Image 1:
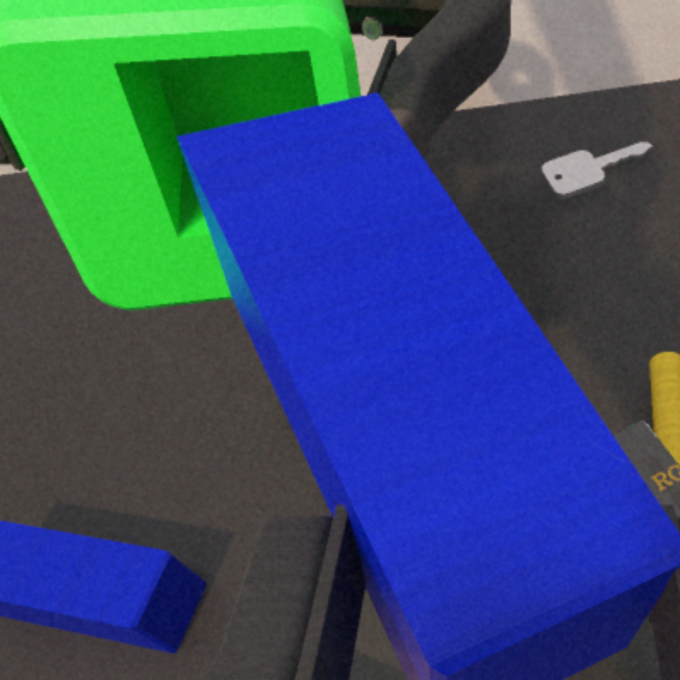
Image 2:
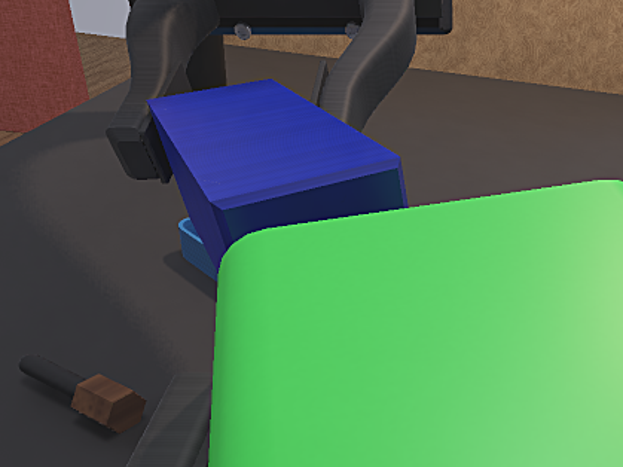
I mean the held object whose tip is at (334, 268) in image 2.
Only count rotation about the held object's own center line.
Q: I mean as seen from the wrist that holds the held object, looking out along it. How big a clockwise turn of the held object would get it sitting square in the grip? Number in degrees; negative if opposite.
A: -5

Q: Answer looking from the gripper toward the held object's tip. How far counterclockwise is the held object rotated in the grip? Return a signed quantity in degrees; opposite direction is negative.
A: -5

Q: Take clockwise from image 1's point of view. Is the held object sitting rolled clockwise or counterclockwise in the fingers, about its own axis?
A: clockwise

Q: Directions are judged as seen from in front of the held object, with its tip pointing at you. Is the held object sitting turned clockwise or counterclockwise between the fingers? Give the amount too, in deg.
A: 5 deg counterclockwise
